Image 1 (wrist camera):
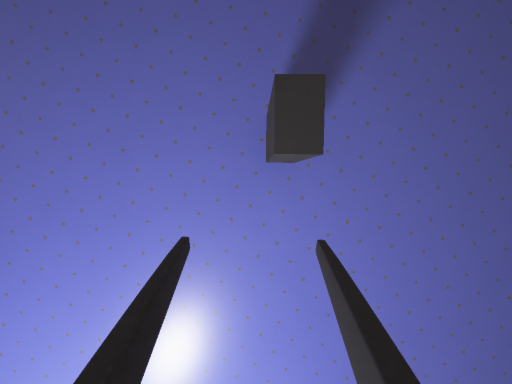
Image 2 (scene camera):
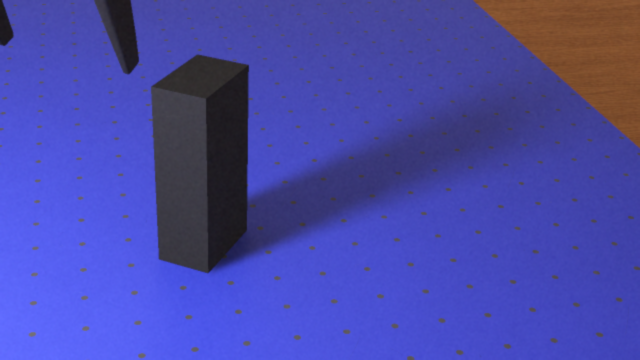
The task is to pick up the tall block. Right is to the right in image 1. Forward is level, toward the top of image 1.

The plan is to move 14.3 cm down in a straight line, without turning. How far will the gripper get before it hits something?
All the way
